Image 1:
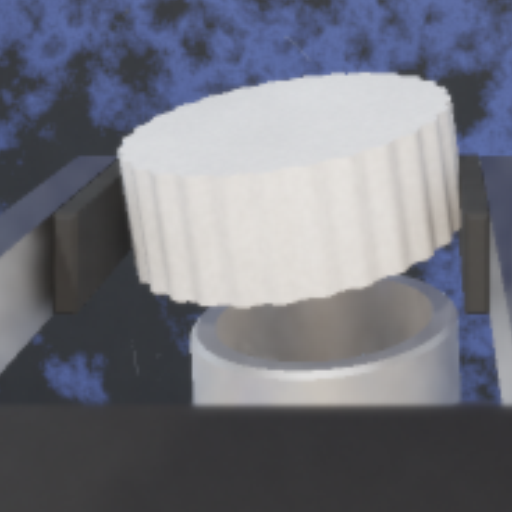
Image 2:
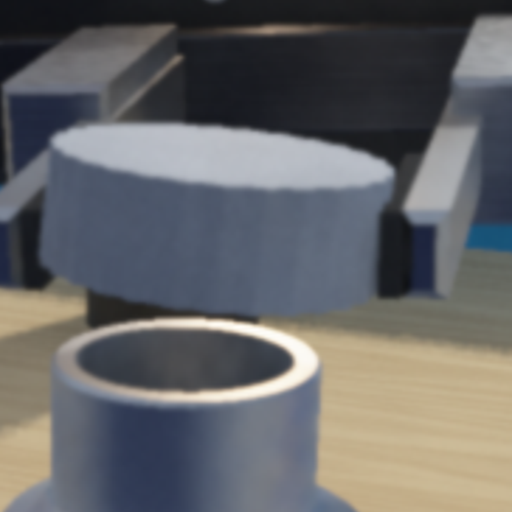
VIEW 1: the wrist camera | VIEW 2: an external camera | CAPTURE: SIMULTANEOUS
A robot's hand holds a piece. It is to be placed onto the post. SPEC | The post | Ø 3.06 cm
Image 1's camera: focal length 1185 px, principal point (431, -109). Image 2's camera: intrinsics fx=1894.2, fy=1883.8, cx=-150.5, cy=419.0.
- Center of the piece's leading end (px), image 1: (303, 232)
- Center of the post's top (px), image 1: (325, 315)
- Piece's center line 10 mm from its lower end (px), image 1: (291, 147)
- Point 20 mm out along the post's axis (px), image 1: (316, 143)
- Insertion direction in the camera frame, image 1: [0.04, 1.00, 0.03]
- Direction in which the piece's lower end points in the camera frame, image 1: [0.13, 0.99, 0.09]
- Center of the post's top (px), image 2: (184, 357)
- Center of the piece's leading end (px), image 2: (205, 271)
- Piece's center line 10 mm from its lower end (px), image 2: (216, 184)
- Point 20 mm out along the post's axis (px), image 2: (188, 186)
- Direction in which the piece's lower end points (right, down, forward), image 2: [-0.06, 0.95, 0.32]
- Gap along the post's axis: 10.1 mm
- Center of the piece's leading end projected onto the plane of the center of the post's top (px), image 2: (203, 356)
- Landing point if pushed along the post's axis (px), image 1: (307, 319)
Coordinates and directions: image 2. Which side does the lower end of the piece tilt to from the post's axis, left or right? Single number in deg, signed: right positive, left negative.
-5
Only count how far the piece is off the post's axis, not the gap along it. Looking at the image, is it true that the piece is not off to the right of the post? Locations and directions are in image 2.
No
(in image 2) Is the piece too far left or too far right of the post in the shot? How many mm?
Right, 2.1 mm
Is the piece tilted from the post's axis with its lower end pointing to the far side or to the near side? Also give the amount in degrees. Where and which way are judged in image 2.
Near side, 3°
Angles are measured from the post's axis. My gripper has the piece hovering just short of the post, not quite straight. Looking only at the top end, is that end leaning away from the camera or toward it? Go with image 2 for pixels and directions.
Away from the camera.
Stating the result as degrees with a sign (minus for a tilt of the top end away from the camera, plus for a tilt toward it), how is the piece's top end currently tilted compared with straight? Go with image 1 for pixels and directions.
+3°
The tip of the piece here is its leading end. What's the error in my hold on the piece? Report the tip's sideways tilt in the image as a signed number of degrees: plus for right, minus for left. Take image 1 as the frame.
5°
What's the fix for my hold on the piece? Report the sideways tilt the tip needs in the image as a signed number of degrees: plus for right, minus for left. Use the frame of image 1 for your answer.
-5°
